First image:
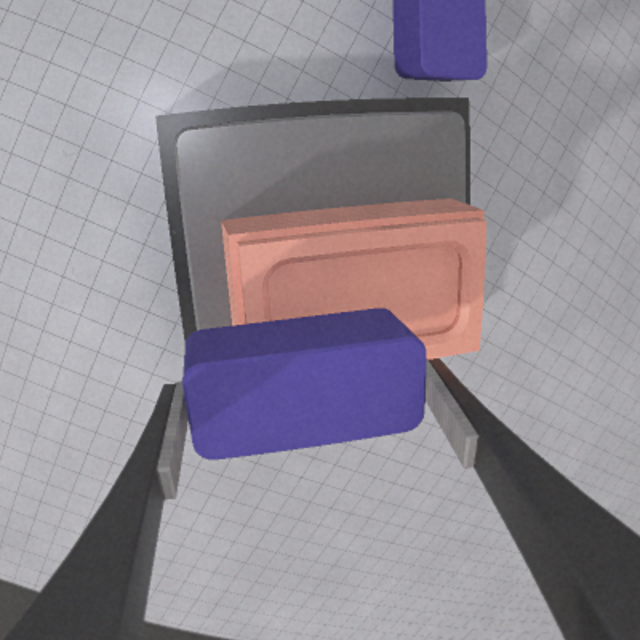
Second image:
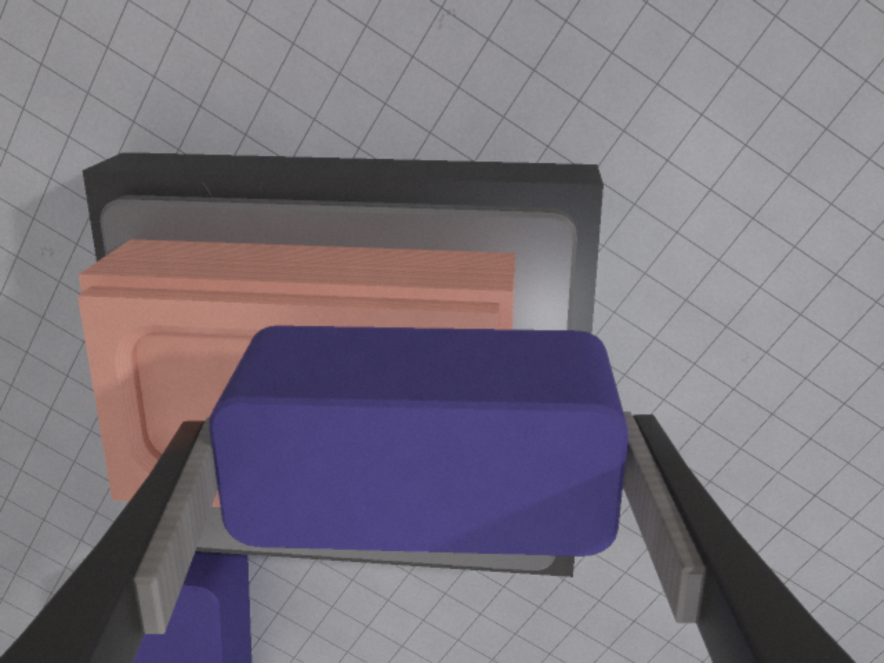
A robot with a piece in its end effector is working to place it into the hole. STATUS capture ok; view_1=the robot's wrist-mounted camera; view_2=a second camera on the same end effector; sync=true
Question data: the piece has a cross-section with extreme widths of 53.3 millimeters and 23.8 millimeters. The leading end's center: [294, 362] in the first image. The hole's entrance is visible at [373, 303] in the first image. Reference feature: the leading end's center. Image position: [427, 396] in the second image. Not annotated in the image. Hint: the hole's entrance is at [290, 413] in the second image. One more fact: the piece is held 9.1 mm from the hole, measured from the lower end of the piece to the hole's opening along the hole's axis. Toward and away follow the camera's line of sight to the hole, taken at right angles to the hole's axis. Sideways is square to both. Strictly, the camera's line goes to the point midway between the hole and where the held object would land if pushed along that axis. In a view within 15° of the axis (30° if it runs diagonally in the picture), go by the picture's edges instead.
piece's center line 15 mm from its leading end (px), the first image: [305, 387]
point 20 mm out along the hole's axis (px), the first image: [402, 330]
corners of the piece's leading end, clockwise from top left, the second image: [252, 327], [604, 333], [593, 461], [266, 453]
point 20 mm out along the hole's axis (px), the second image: [255, 477]
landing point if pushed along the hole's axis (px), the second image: [434, 370]
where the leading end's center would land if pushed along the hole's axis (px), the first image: [287, 347]
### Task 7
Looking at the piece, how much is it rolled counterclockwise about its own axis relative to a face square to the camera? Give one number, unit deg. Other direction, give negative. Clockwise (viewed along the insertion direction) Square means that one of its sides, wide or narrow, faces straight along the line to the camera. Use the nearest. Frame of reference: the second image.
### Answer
7
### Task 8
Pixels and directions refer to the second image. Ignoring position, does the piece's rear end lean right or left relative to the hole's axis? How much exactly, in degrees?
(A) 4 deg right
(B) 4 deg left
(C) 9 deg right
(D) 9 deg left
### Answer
A
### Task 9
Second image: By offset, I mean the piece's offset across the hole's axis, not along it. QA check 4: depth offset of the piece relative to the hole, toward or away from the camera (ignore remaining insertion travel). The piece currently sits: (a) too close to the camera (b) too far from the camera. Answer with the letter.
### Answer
a
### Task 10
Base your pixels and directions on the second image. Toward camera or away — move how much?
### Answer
17.7 mm away from the camera.
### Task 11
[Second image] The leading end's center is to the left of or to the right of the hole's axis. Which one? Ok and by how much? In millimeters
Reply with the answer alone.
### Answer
right, 19.2 mm
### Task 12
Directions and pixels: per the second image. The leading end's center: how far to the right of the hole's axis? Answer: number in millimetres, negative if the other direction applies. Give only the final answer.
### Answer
19.2
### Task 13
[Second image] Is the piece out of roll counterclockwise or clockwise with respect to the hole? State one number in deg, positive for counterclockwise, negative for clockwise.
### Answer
0
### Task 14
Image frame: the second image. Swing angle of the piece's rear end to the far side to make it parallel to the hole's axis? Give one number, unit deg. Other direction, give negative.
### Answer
-1
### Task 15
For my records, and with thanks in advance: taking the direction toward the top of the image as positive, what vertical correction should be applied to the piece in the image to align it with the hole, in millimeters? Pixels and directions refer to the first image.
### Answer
+11.4 mm
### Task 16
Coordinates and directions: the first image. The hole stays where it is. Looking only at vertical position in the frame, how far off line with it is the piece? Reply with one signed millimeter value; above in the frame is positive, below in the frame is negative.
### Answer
-11.4 mm
